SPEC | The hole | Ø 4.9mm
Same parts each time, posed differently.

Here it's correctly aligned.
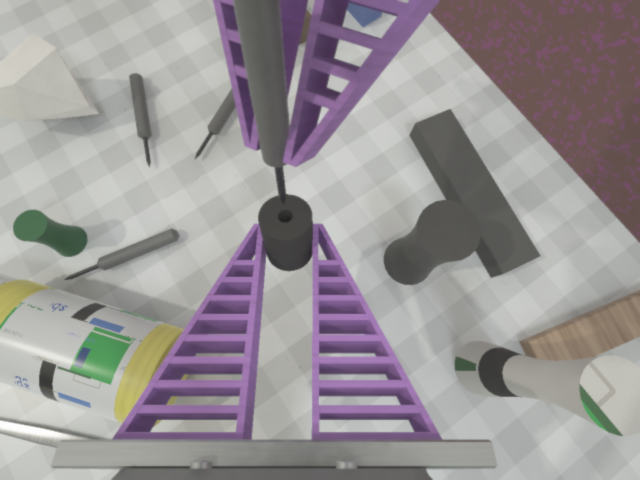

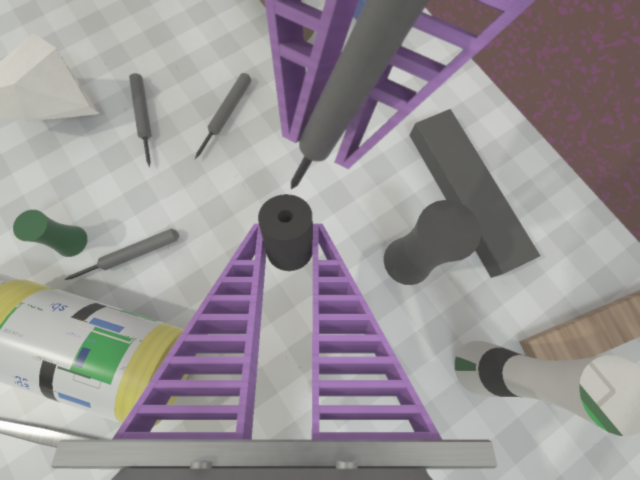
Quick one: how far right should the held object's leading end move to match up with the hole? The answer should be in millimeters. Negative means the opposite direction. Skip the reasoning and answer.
-2.7

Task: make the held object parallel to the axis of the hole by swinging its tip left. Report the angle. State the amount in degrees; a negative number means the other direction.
-17

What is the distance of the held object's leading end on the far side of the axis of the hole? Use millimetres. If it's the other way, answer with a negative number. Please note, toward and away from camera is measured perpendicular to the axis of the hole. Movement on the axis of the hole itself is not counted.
-1.8
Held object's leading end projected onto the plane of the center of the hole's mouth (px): (294, 220)
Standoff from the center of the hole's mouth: 16.1 mm

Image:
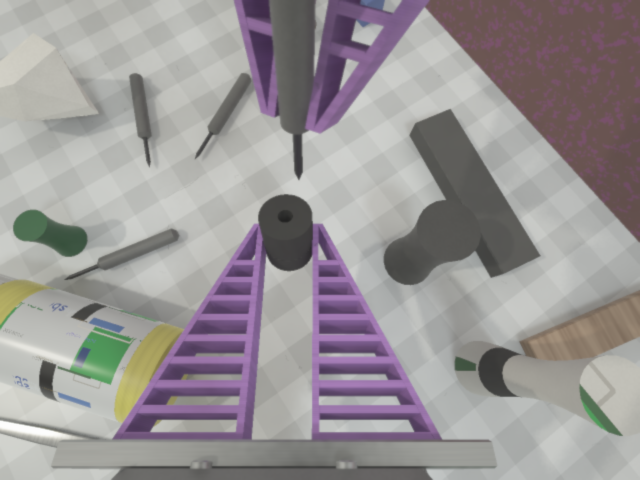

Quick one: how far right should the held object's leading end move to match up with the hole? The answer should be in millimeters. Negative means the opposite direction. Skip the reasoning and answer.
-5.1

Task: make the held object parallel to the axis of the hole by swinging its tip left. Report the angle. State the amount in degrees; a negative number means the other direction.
-1
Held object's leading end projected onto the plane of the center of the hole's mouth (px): (301, 215)
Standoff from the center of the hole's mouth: 17.8 mm
